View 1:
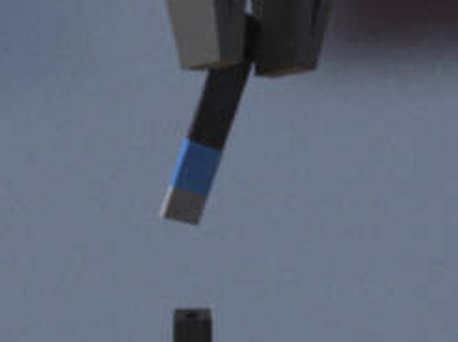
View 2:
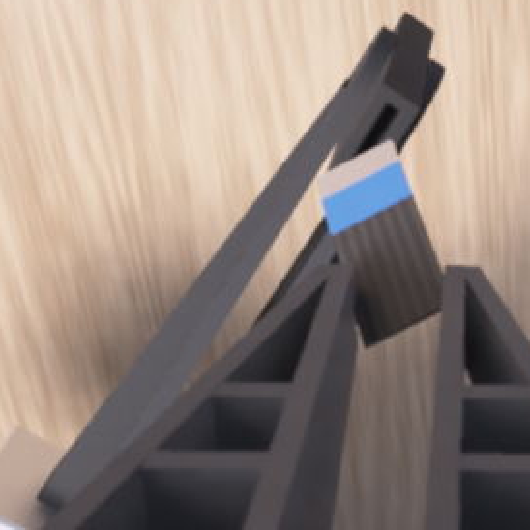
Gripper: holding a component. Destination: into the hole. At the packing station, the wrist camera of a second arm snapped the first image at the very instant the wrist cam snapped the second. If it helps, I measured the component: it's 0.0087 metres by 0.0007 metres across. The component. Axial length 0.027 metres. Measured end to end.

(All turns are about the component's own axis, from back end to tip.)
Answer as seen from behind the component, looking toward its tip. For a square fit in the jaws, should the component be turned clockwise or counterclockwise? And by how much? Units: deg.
23 degrees clockwise
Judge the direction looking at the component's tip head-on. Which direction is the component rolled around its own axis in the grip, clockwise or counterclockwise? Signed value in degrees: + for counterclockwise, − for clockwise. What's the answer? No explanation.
-23
